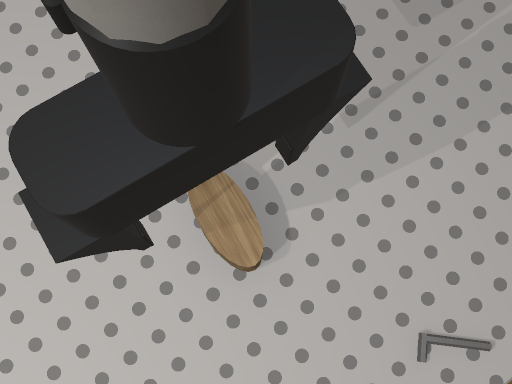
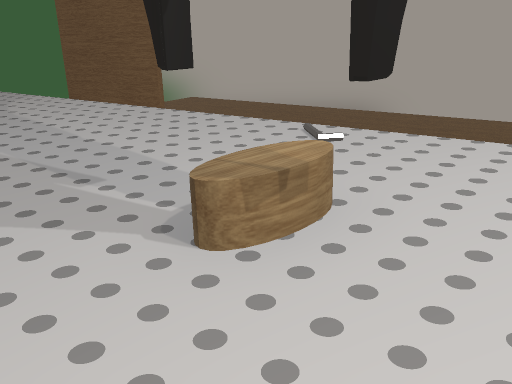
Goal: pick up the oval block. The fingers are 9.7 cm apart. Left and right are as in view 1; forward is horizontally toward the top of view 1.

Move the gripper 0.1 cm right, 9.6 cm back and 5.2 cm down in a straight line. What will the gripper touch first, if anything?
Nothing
